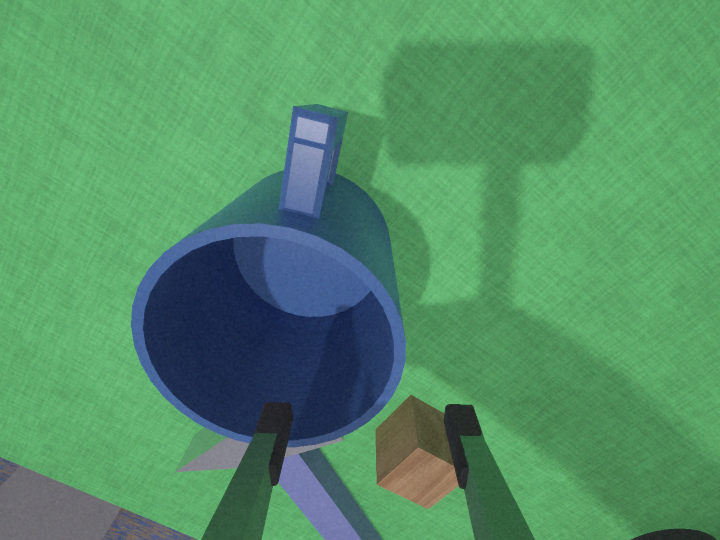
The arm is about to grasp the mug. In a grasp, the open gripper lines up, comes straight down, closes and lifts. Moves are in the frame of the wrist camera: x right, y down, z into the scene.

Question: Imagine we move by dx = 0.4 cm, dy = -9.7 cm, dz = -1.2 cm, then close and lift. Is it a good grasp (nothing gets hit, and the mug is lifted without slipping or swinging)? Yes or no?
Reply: No

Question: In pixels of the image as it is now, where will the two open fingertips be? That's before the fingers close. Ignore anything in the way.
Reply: [297, 103] and [465, 102]

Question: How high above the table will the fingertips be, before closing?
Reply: 5.3 cm

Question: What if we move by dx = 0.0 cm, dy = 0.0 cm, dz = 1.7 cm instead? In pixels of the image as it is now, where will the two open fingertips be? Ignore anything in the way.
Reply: [301, 393] and [433, 395]

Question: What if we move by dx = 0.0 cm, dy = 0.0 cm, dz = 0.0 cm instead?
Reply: [292, 410] and [444, 412]

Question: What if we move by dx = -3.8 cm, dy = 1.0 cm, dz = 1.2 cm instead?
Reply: [194, 425] and [331, 427]

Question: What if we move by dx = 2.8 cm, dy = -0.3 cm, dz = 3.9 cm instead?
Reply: [371, 369] and [486, 370]
